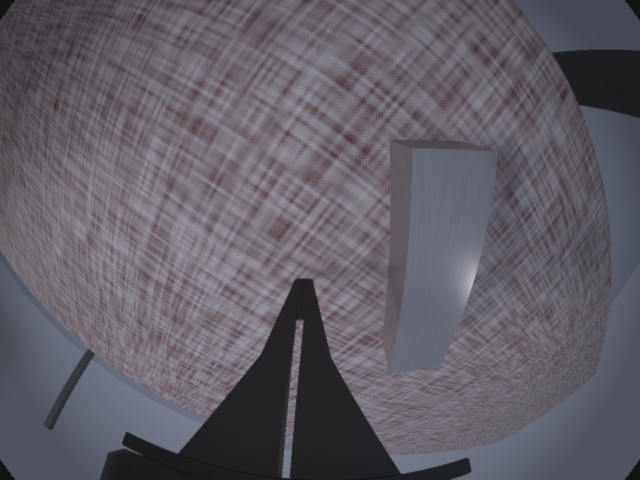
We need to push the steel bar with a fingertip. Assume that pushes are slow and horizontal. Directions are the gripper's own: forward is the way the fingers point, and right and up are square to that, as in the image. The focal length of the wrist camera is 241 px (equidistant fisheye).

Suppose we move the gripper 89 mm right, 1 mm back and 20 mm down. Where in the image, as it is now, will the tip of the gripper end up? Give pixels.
(448, 304)

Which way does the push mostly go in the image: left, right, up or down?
right

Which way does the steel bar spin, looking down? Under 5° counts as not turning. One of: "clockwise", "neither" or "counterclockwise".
counterclockwise

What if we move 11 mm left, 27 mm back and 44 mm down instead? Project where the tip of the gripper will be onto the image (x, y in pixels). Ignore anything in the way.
(285, 366)

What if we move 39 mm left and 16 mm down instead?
(239, 298)
